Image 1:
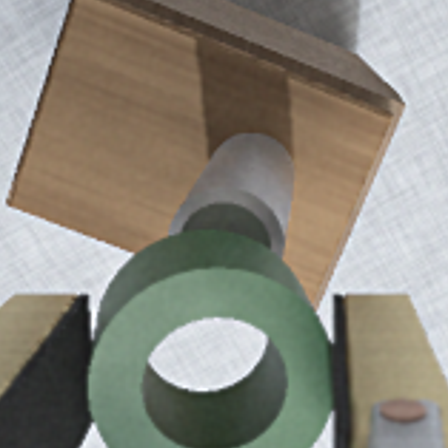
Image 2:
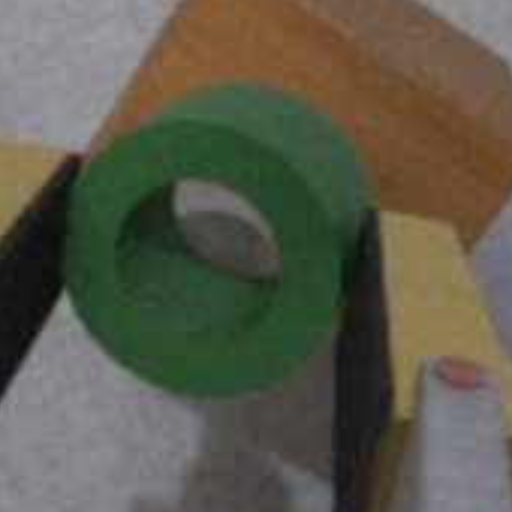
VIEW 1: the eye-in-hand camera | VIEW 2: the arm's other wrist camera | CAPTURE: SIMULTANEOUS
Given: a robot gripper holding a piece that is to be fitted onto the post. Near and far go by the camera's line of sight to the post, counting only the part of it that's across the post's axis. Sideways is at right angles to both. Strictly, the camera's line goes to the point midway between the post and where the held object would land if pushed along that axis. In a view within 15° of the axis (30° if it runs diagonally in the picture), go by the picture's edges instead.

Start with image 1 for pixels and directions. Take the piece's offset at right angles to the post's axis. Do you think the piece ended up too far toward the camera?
No
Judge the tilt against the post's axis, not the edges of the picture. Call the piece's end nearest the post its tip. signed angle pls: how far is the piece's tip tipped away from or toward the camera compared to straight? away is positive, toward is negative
+4°
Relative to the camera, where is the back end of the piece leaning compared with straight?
Toward the camera
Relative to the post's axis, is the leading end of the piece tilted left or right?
left
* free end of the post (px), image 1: (224, 247)
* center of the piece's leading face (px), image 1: (205, 332)
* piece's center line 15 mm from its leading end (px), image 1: (212, 367)
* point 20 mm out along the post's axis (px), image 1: (210, 285)
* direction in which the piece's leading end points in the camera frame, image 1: [-0.18, -0.28, 0.94]
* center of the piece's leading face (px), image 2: (246, 206)
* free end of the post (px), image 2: (211, 277)
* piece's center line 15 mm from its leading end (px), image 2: (213, 243)
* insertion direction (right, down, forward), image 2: [0.00, -0.29, 0.96]
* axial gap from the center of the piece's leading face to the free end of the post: 4 mm
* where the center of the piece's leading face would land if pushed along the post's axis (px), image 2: (248, 196)
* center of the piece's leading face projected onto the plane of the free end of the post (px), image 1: (208, 323)
